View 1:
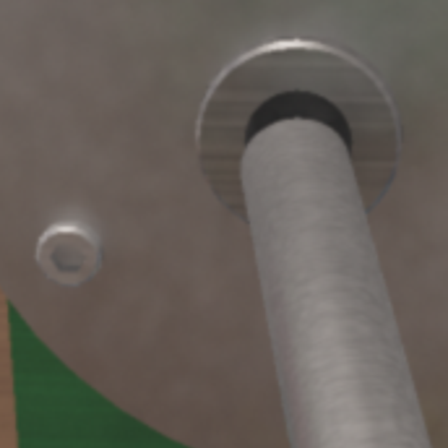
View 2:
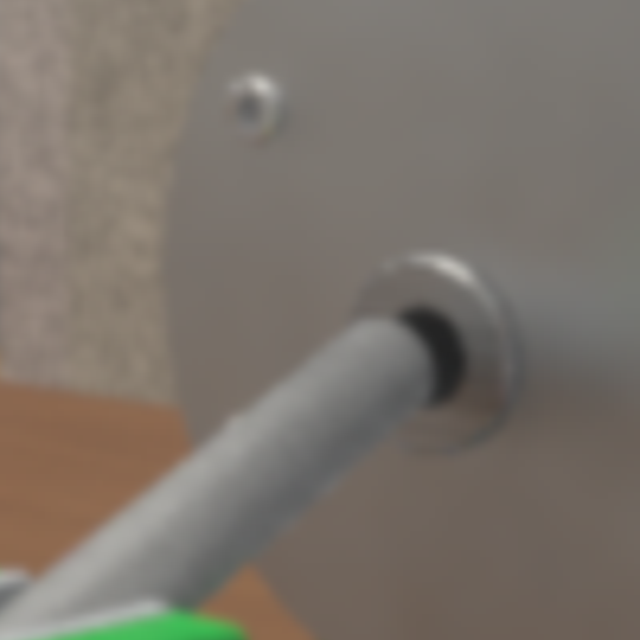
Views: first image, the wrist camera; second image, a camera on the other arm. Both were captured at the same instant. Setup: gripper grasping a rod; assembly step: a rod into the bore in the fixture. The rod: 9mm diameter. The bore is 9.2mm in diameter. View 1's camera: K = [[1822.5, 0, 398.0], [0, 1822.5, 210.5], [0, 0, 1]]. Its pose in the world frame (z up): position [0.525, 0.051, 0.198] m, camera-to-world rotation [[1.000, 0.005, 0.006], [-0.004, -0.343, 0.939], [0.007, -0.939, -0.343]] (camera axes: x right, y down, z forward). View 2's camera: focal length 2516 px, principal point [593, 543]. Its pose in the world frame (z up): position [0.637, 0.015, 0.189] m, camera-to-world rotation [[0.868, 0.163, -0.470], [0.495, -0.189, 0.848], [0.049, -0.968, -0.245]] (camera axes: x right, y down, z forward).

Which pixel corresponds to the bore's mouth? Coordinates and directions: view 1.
[298, 142]
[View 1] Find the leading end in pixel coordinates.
[293, 161]
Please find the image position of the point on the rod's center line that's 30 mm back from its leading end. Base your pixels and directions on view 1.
[345, 382]
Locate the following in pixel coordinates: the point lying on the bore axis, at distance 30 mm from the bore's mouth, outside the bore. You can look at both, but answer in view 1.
[271, 274]
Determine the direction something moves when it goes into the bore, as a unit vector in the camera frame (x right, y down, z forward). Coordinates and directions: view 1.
[0.01, -0.34, 0.94]
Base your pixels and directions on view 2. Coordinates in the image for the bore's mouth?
[423, 357]
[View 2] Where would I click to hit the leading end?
[389, 364]
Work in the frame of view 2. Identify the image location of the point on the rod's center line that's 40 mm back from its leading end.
[163, 558]
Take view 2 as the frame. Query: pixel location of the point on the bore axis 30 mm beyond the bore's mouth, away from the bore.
[206, 405]
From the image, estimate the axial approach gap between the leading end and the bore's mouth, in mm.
5 mm
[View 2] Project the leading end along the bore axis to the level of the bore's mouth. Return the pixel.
[423, 356]
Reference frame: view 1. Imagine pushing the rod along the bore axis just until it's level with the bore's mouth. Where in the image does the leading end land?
[297, 141]
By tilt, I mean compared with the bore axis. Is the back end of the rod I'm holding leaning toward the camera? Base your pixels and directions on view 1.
No.
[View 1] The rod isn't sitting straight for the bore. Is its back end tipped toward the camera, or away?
Away
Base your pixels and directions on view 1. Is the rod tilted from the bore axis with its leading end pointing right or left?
left
